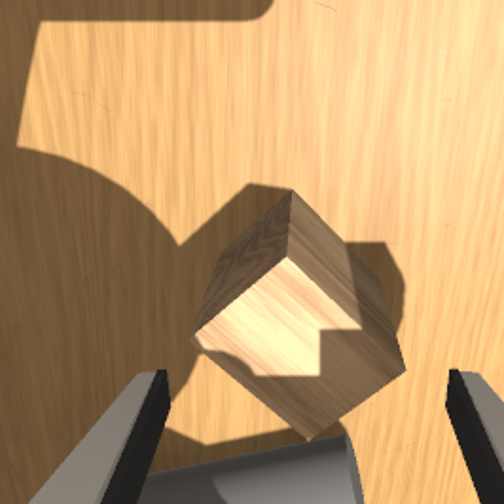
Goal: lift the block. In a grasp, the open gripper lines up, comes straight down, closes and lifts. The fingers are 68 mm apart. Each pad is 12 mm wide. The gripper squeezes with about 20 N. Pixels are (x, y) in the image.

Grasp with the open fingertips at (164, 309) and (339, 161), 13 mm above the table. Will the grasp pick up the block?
Yes
